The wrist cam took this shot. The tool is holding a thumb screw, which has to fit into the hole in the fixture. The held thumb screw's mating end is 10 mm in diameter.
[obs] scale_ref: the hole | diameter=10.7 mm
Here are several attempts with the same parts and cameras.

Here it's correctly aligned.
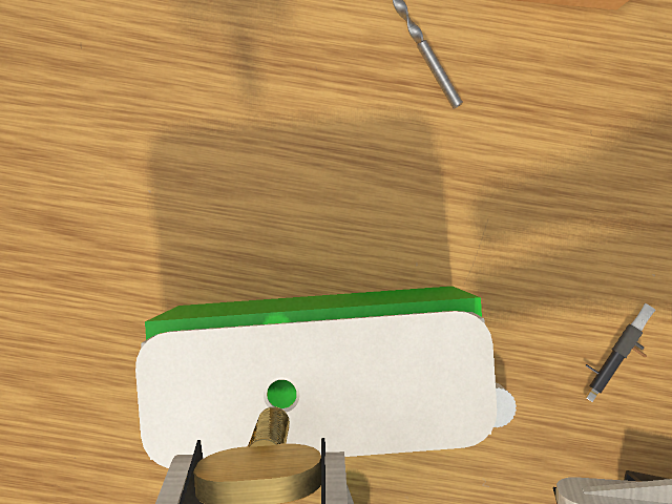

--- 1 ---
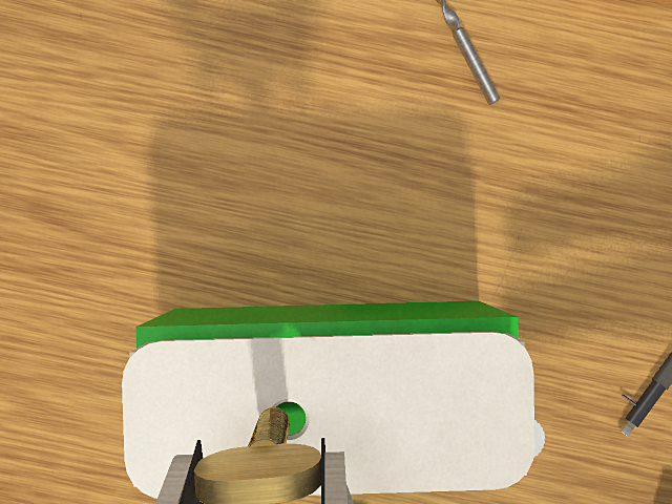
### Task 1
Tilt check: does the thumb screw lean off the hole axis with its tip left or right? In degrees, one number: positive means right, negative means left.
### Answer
0.1
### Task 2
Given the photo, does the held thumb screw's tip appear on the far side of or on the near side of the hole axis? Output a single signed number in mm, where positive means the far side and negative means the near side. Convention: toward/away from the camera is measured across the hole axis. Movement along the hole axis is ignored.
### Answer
1.1
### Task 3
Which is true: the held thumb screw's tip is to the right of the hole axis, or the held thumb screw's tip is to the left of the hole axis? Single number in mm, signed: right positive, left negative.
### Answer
-4.1
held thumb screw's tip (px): (274, 422)
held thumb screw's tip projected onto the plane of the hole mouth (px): (274, 420)
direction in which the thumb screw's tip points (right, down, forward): [-0.01, -0.02, 1.00]
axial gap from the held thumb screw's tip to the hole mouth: 2.8 mm

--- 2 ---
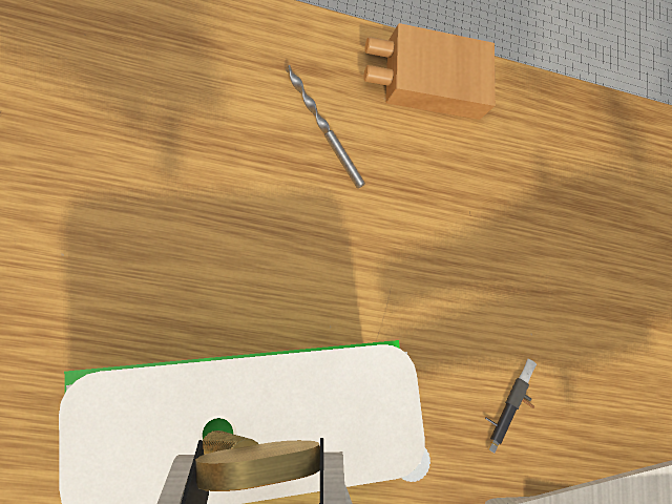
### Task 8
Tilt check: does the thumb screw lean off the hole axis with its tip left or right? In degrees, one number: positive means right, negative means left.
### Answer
-12.7
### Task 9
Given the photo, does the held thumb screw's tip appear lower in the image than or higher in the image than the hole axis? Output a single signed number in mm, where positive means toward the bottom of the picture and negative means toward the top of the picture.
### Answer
1.2
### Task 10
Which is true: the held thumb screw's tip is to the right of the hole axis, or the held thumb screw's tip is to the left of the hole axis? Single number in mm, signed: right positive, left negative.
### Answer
-2.0
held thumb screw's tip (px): (216, 447)
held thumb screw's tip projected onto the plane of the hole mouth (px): (211, 438)
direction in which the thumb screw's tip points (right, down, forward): [-0.45, 0.19, 0.87]
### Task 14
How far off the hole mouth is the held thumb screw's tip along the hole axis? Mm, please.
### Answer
Hard to tell from nearly end-on: probably 20 to 42 mm. A side view would settle it.
